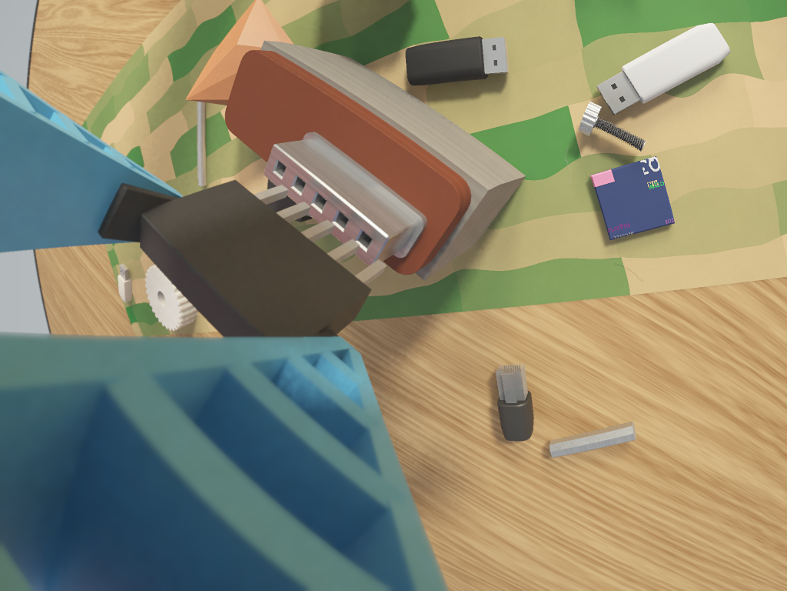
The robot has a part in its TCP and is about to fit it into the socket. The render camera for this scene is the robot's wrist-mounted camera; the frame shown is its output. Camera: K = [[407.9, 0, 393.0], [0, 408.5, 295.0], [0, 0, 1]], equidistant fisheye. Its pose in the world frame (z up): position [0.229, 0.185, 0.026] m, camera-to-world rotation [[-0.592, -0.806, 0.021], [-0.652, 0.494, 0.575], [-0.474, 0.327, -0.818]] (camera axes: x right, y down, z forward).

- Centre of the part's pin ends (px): (329, 226)
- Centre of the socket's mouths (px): (318, 202)
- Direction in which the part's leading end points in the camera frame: [0.48, -0.42, 0.77]
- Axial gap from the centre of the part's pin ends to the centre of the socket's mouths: 0.48 cm
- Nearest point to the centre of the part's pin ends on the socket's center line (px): (306, 206)
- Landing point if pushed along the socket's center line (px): (341, 221)
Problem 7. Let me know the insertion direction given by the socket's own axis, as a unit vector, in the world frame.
[0.02, -0.07, -1.00]
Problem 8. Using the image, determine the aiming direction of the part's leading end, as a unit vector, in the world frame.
[0.07, -0.07, -0.99]
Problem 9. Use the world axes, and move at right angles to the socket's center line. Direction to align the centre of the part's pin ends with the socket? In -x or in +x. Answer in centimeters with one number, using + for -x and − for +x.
-0.81
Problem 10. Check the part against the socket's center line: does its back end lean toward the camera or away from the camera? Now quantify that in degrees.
Toward, 1.0 deg
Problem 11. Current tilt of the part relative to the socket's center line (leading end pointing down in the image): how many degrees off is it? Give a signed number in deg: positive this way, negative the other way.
-2.9
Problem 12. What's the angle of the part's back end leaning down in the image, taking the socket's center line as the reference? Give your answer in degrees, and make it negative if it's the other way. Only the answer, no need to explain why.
+2.9
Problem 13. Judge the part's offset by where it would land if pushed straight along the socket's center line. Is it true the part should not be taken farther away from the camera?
No
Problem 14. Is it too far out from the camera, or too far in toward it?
Too far in toward the camera, 5.2 mm.
